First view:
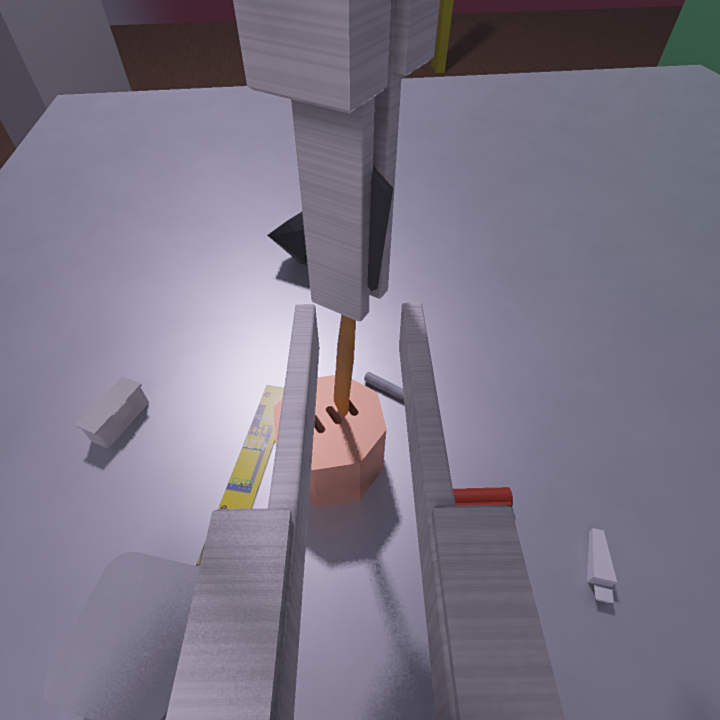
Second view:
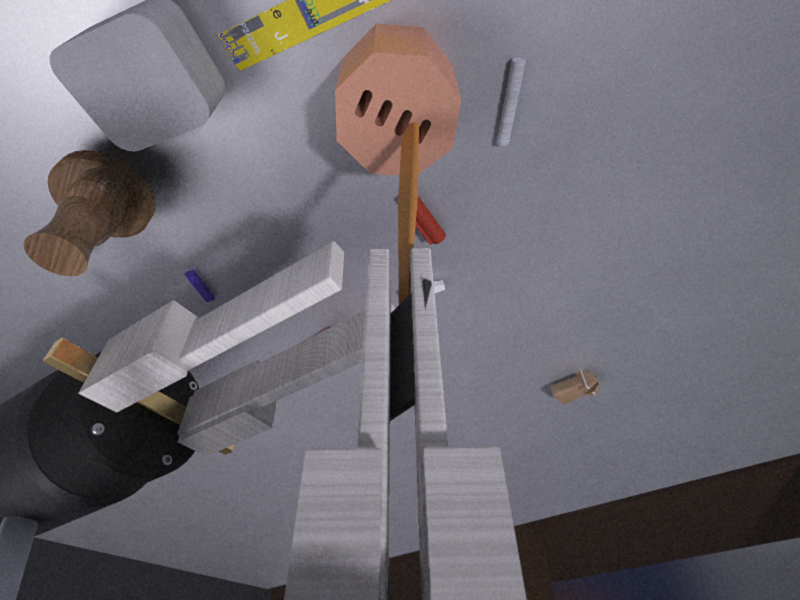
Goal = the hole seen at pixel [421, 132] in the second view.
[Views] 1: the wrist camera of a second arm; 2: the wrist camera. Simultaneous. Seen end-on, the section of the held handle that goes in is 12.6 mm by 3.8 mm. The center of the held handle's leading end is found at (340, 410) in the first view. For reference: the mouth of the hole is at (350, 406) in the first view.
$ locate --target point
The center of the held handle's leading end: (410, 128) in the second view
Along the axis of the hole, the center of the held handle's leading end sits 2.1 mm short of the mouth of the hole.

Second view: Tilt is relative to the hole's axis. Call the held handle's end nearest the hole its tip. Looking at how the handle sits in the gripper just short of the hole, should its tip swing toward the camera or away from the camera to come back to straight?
Its tip should swing 6° away from the camera.
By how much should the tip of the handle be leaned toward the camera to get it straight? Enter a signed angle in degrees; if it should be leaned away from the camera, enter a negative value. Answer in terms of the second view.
-6°
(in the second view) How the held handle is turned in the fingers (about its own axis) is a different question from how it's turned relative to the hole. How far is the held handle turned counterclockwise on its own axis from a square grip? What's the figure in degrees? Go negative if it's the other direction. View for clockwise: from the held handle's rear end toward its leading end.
-31
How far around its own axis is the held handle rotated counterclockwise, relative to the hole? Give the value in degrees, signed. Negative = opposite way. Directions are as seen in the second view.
-4
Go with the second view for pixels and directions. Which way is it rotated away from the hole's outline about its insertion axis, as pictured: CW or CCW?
CW
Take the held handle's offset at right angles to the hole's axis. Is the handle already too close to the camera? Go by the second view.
Yes
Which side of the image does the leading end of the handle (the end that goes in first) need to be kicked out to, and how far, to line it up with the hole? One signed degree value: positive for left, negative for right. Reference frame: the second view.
3°
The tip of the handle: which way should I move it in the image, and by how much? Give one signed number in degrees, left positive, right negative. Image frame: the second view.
3°
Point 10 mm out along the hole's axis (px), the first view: (349, 395)
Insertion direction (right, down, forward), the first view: [0.00, 0.66, 0.75]
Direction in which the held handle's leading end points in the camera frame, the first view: [-0.08, 0.58, 0.81]
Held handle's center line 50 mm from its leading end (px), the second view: (407, 196)
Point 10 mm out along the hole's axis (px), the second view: (422, 141)
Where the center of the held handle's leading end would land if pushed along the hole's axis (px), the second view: (410, 127)
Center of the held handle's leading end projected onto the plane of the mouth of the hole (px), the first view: (340, 412)
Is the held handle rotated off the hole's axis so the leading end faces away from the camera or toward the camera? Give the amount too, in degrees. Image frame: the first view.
Away, 6 degrees
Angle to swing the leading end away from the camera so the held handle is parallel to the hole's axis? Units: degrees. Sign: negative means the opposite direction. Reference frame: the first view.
-6
